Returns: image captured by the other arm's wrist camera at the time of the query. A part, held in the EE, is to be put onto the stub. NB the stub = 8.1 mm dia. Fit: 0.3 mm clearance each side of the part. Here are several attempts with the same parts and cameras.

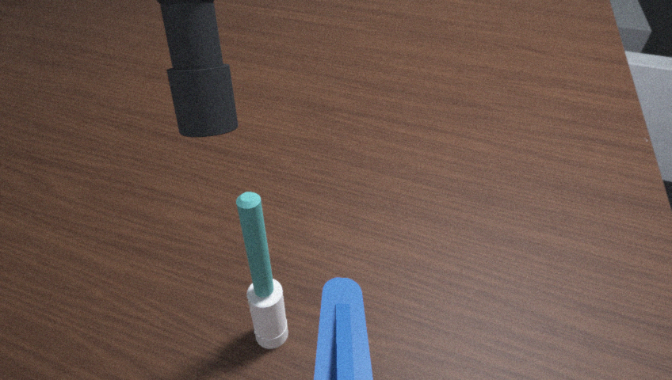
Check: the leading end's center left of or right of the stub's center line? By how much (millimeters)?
Left, 7.1 mm
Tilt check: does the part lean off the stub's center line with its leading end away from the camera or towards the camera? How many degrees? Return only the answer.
Towards, 18.9°
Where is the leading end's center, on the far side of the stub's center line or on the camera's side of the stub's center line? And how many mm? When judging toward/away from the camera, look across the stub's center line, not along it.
Camera's side, 3.6 mm
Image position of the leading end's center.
(209, 129)
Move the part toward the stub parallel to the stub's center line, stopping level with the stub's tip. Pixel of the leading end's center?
(227, 208)

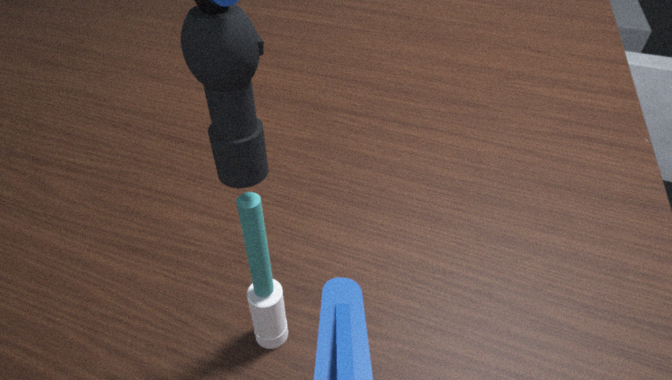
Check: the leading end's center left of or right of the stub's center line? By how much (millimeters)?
0.0 mm
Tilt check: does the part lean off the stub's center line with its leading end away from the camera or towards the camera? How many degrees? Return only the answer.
0.0°
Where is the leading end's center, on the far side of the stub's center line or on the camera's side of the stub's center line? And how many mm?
0.0 mm
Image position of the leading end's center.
(243, 172)
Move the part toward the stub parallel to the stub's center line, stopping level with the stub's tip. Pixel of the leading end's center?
(247, 196)

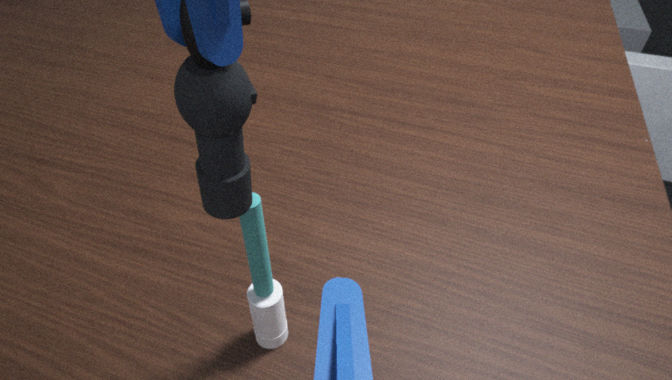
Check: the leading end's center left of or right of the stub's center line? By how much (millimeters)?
Left, 6.5 mm
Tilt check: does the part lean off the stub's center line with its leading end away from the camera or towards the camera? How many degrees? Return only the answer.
Away, 6.7°
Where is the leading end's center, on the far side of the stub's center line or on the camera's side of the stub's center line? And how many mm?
Camera's side, 1.7 mm
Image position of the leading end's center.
(227, 201)
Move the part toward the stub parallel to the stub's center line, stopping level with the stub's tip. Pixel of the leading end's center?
(228, 203)

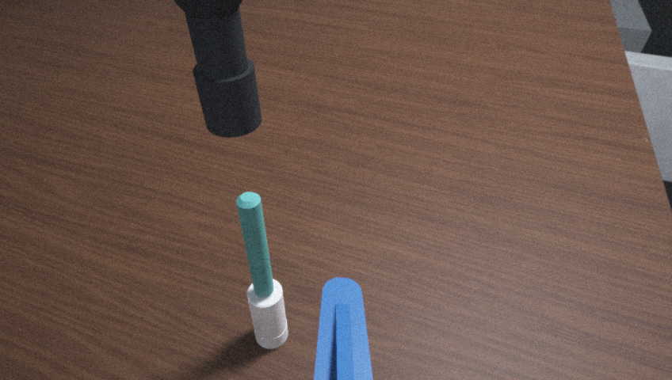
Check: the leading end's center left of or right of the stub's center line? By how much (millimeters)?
Left, 0.1 mm
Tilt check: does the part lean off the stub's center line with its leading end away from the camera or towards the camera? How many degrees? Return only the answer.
Away, 0.5°
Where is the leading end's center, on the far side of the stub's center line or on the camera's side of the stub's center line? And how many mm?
0.0 mm
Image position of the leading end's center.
(234, 122)
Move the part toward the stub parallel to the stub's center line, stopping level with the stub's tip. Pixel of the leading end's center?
(247, 196)

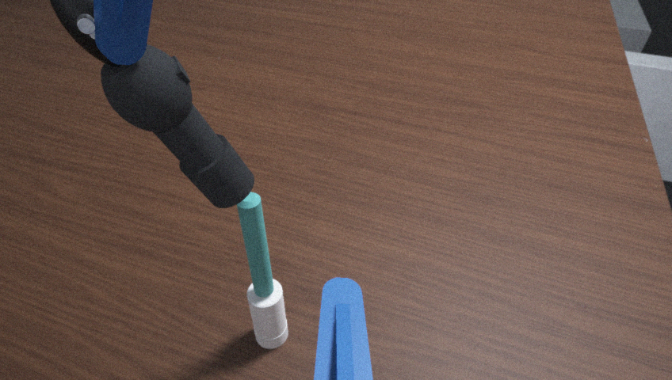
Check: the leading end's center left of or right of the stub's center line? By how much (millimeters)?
Left, 4.2 mm
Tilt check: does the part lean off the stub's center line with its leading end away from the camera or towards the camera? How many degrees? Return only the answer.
Away, 2.6°
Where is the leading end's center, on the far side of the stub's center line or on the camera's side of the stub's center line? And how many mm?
Camera's side, 1.7 mm
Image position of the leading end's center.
(232, 188)
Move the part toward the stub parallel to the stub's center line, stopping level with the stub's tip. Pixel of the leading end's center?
(235, 202)
